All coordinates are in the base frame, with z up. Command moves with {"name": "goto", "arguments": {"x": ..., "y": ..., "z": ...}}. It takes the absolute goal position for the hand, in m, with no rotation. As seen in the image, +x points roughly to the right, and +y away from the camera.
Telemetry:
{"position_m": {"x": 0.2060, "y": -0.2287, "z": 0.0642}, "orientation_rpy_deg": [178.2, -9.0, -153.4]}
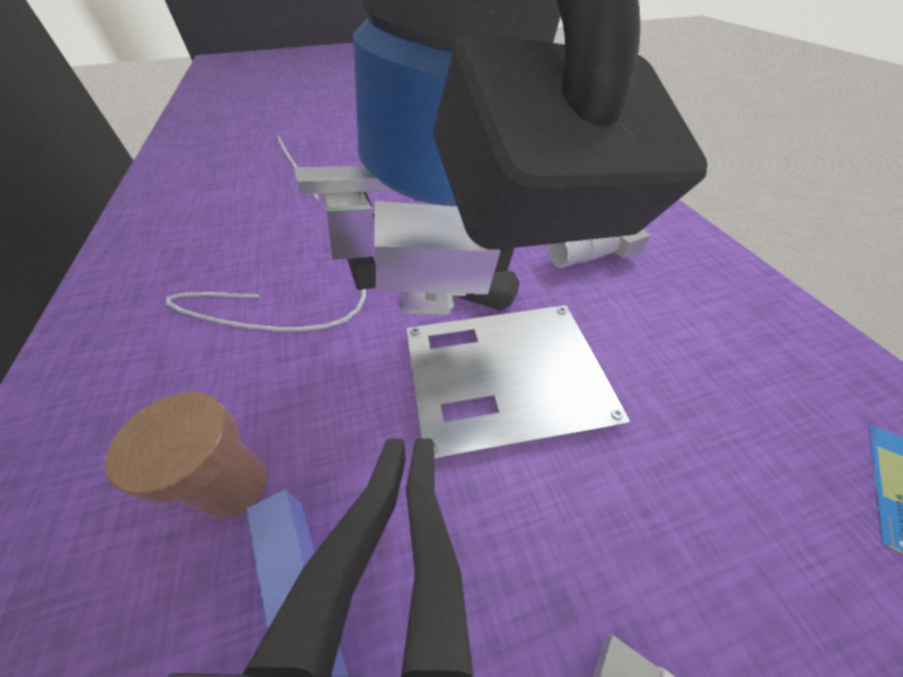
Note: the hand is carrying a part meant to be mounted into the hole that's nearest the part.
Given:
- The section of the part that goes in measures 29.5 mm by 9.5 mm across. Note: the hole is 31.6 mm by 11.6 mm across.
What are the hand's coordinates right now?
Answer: {"x": 0.2060, "y": -0.2287, "z": 0.0642}

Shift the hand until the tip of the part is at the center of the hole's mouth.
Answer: {"name": "goto", "arguments": {"x": 0.2234, "y": -0.2309, "z": 0.0401}}
